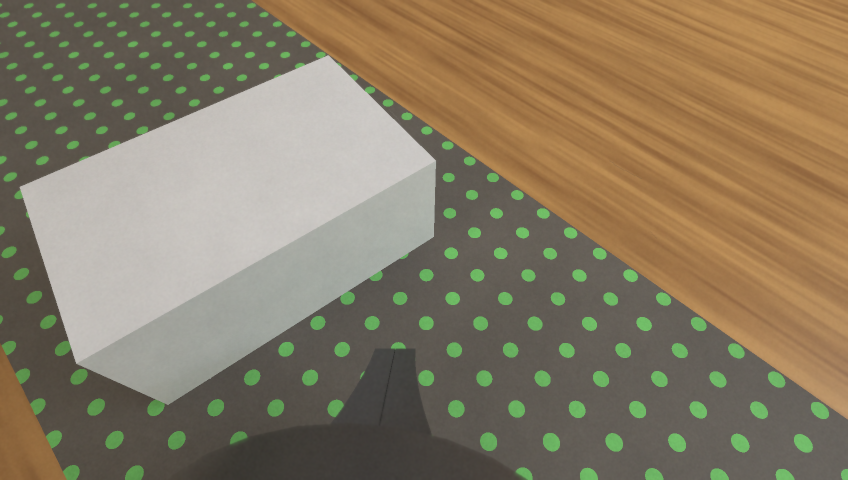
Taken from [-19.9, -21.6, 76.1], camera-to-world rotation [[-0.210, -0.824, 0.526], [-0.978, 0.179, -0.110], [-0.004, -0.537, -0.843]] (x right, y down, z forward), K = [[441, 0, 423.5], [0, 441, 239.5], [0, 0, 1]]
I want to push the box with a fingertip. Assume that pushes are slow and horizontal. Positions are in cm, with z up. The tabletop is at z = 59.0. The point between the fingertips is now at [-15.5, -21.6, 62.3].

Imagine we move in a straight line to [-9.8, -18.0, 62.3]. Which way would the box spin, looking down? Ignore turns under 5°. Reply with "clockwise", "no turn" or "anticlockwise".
no turn
